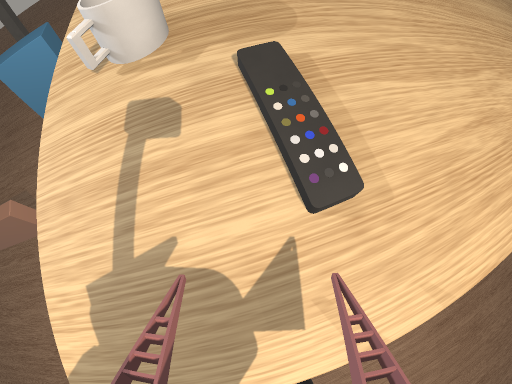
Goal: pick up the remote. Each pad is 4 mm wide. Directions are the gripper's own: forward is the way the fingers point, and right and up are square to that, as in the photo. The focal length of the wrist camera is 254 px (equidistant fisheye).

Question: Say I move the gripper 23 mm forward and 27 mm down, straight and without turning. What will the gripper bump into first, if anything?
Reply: Nothing

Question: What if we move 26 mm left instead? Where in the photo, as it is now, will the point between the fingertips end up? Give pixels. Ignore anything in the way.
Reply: (208, 278)

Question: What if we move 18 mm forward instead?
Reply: (258, 253)

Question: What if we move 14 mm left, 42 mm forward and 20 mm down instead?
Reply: (237, 248)

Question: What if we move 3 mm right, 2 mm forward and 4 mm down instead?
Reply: (264, 279)

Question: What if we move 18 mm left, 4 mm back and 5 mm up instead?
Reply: (221, 278)

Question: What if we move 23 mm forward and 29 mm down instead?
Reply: (258, 278)
